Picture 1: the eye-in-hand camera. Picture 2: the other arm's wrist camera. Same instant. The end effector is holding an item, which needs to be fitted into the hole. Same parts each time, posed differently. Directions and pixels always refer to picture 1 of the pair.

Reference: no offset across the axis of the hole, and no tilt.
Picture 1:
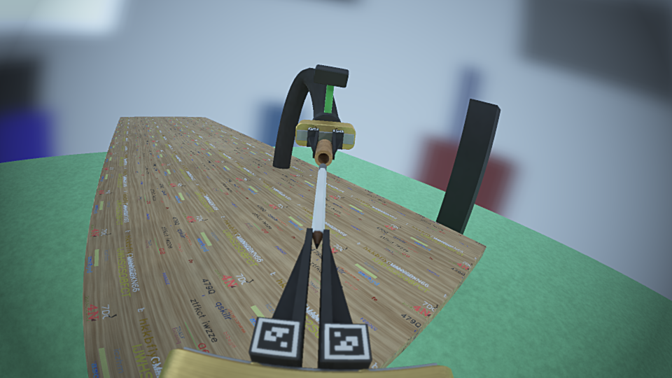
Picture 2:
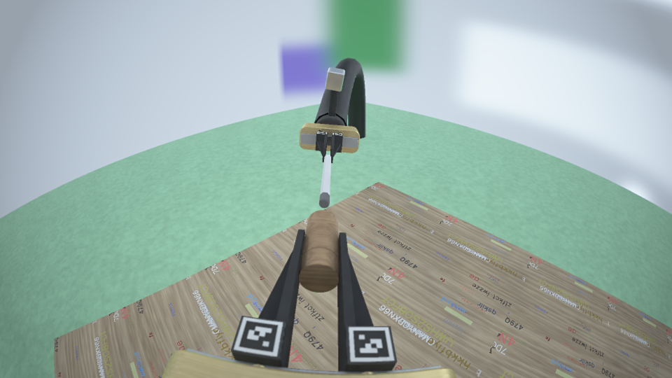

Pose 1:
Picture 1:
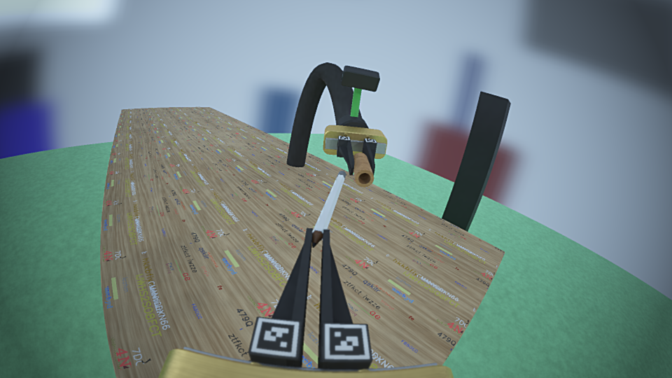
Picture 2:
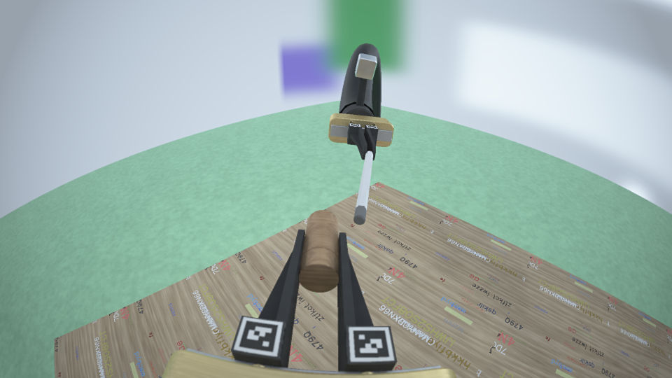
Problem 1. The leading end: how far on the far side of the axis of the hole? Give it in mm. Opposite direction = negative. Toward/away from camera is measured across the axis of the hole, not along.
-10.6

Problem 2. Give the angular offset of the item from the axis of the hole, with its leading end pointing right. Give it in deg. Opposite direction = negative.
8
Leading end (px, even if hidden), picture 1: (342, 174)
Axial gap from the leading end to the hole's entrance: 0.8 mm

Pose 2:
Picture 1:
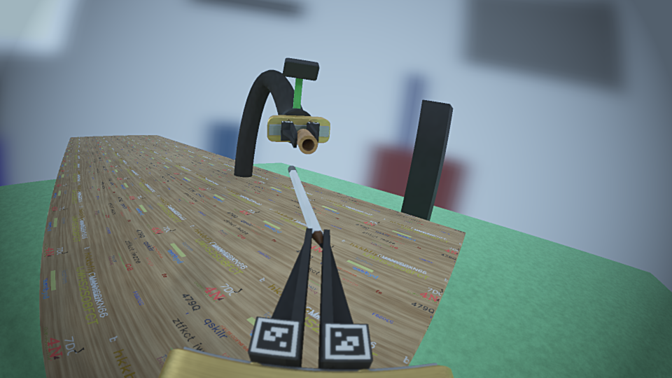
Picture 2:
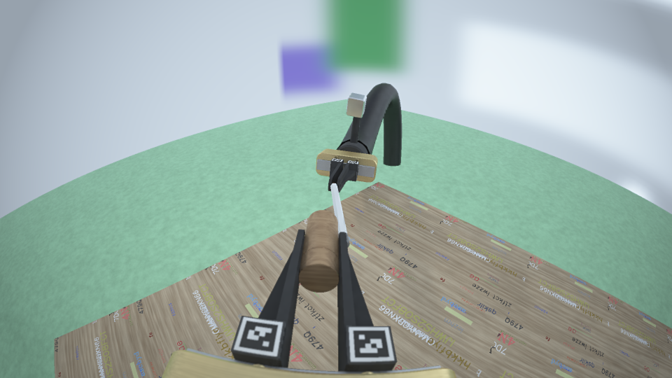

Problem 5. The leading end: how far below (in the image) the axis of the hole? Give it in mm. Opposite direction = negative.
23.2

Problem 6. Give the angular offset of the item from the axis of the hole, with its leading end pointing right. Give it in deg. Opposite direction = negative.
-3
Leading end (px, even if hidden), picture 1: (291, 168)
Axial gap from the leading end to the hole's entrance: 9.7 mm

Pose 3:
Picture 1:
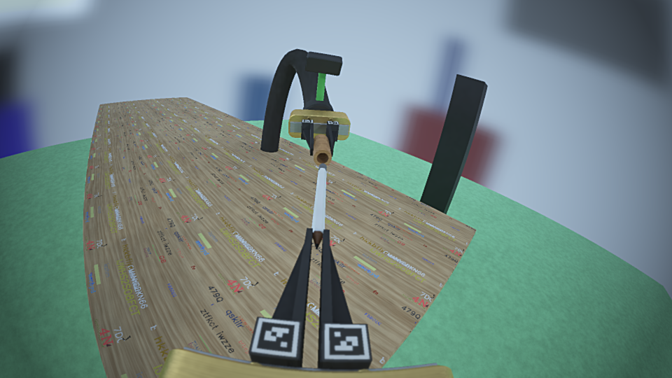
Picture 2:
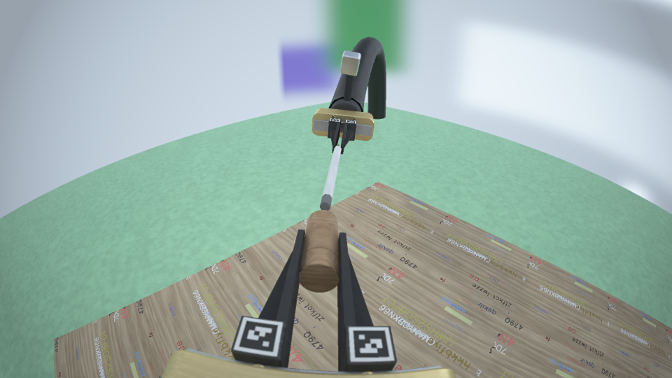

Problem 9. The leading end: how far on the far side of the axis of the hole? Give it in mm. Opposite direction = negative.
-0.2

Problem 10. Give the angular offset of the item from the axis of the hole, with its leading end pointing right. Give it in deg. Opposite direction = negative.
3
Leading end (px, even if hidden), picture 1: (322, 166)
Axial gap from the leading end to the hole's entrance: 23.4 mm

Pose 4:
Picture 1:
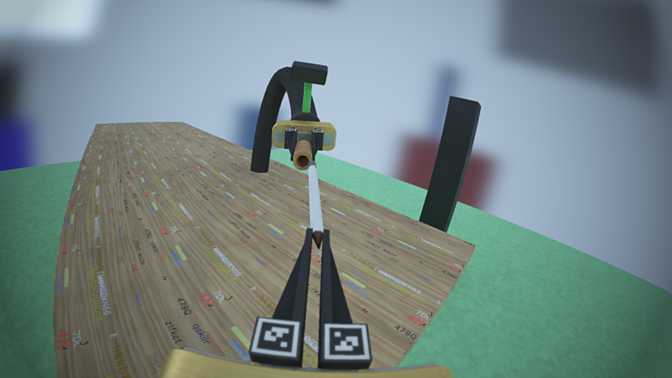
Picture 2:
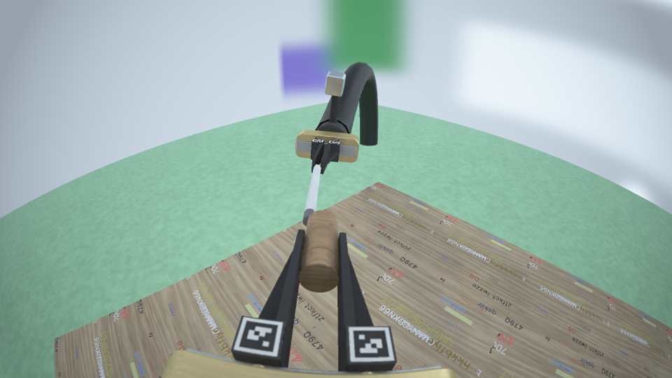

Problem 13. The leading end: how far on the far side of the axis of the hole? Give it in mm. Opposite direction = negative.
2.4

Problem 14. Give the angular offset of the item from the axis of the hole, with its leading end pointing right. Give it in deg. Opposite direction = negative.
0
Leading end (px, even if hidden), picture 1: (312, 164)
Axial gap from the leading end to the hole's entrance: 2.7 mm

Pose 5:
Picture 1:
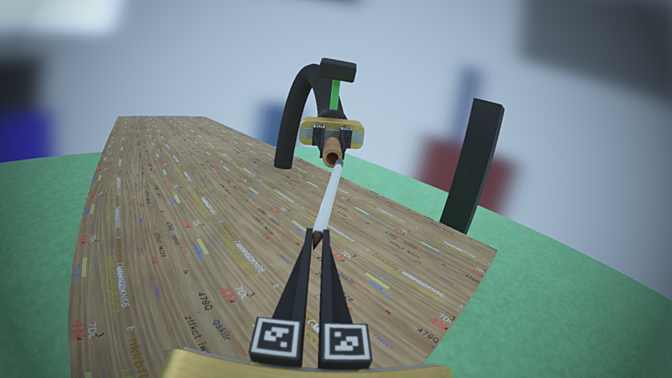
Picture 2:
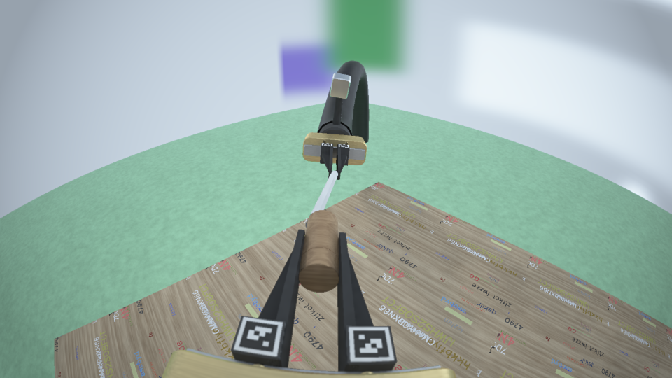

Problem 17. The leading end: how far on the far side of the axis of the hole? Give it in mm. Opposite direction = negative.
4.9

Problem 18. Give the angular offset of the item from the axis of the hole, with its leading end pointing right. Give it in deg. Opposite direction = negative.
8
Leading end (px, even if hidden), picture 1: (339, 162)
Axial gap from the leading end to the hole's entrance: 0.6 mm
